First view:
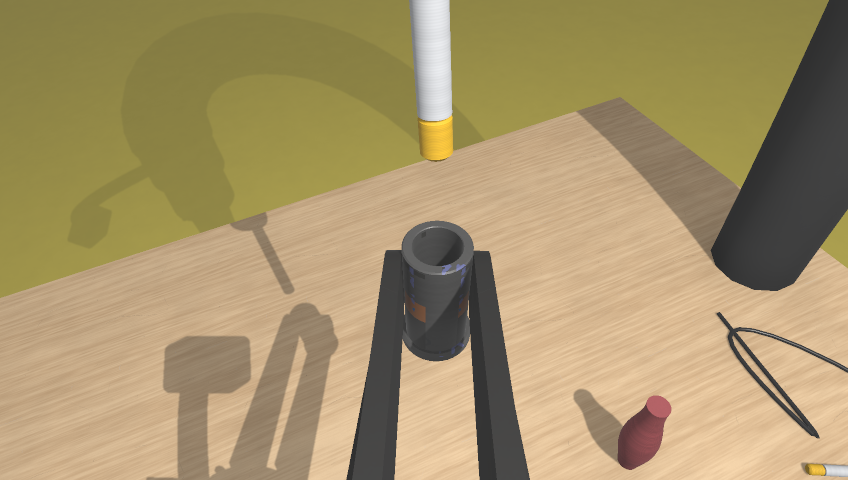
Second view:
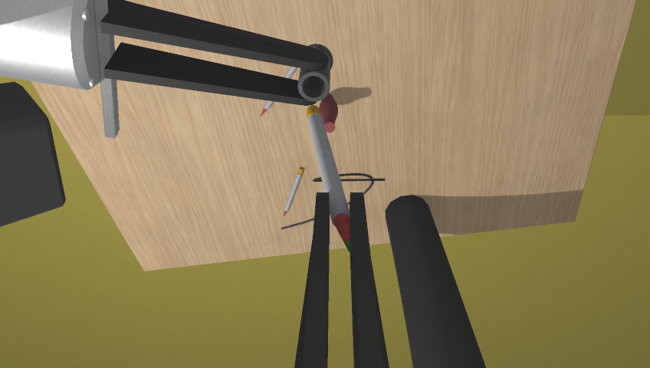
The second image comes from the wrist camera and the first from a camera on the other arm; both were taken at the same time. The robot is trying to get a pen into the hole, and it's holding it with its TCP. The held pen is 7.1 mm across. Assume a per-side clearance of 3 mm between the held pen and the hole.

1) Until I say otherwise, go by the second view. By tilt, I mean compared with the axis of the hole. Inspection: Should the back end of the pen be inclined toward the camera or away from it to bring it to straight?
The back end should be inclined 2° away from the camera.
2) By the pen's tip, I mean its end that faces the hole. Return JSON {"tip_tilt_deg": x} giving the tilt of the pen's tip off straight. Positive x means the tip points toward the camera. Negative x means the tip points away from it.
{"tip_tilt_deg": -2}
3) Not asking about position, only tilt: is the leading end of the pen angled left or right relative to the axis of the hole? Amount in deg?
left, 9 degrees
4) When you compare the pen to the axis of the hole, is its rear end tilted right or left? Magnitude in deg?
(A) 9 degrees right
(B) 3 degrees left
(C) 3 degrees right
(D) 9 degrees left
A
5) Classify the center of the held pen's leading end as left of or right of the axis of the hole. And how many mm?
right, 0.6 mm
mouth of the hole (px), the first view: x=437, y=245
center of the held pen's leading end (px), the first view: x=436, y=155
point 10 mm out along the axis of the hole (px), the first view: x=438, y=218
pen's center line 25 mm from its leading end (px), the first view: x=431, y=36
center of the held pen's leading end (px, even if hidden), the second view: x=312, y=110
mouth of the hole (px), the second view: x=313, y=87
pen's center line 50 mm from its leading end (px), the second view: x=327, y=166
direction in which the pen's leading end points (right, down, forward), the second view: [-0.15, -0.61, 0.78]
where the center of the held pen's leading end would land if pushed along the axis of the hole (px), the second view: x=314, y=86
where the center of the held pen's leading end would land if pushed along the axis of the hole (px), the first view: x=435, y=244
